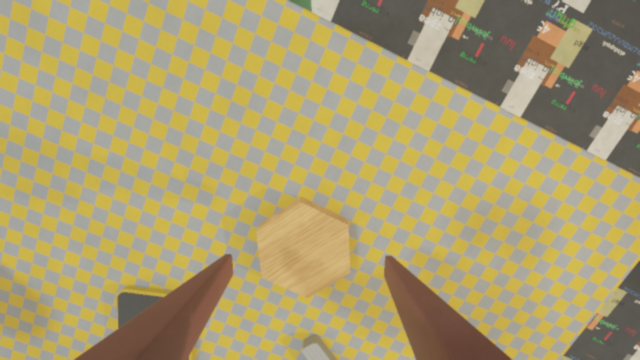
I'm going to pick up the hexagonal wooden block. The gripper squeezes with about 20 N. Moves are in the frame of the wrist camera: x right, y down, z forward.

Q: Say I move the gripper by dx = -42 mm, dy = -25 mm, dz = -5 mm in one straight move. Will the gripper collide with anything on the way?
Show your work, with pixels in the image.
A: Path of the gripper's tip: [308, 264] to [241, 228]
Height above the table: 61 mm to 61 mm
Nothing is in the way.
Answer: No.

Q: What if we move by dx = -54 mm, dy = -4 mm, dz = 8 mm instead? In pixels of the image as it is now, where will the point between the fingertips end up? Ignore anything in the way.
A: [231, 254]

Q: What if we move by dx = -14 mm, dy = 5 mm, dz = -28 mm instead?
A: [278, 294]

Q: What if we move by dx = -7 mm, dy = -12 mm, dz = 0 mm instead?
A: [297, 246]

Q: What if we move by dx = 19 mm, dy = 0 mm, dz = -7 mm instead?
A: [337, 269]
